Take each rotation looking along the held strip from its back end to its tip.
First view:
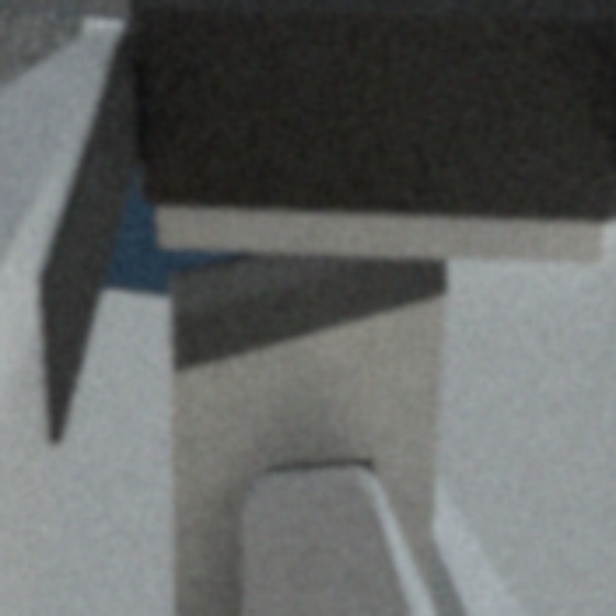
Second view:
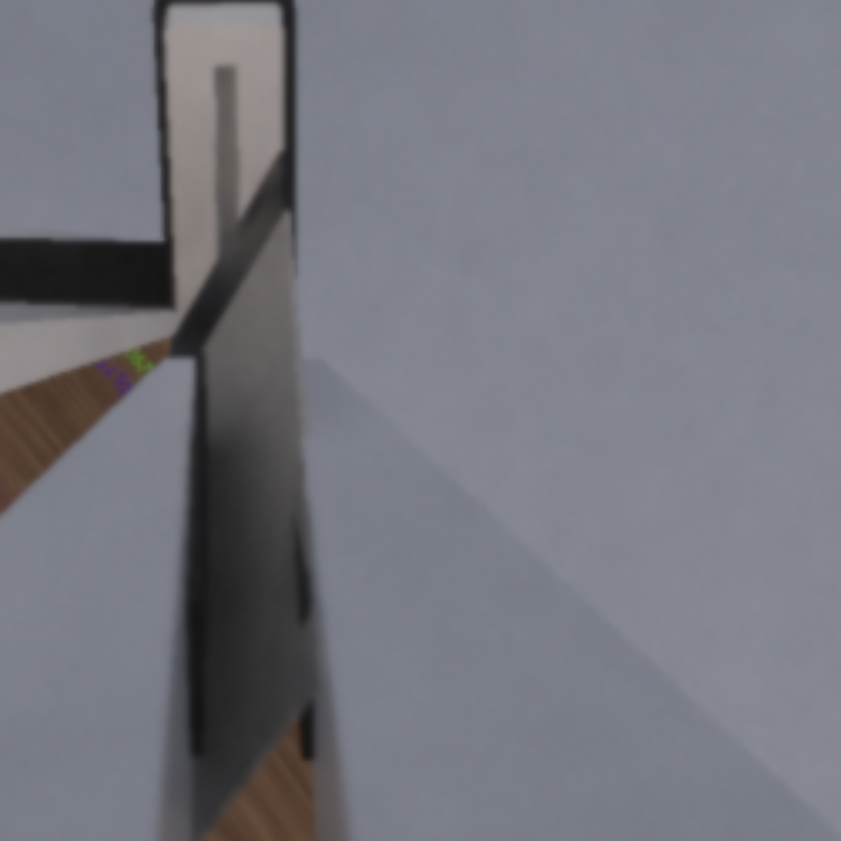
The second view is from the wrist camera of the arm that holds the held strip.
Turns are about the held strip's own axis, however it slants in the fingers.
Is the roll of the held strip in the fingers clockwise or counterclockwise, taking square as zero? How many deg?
Clockwise, 26°
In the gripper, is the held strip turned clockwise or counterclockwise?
Clockwise
